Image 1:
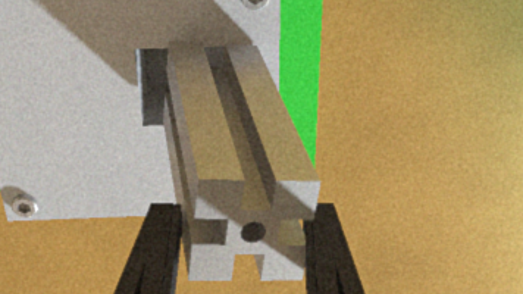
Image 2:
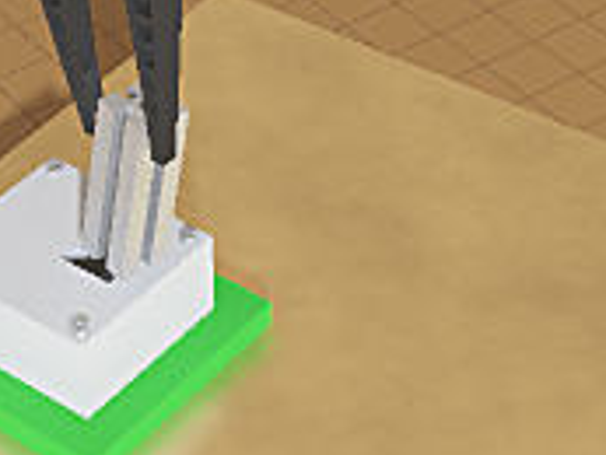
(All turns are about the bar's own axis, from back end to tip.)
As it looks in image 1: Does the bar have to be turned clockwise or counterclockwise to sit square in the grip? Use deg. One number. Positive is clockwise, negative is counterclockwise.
-7
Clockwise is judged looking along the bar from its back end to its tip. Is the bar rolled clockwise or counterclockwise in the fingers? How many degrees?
clockwise, 7°
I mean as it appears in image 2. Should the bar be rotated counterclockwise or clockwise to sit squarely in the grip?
counterclockwise
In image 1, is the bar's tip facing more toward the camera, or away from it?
away
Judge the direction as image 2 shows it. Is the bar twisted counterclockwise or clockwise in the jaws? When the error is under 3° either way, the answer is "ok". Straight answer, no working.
clockwise
